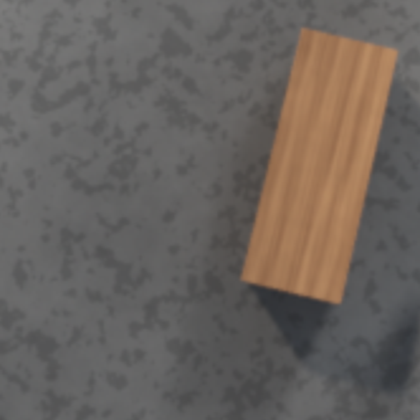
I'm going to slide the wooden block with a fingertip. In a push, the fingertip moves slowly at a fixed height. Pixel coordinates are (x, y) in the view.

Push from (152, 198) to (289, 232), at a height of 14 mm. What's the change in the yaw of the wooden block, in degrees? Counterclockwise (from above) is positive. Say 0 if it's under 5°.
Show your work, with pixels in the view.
In the view, it goes mostly right.
The center of mass is at (319, 168).
The push's line passes below the center of mass.
Pushing right, below the center of mass, turns it counterclockwise.
Answer: 17
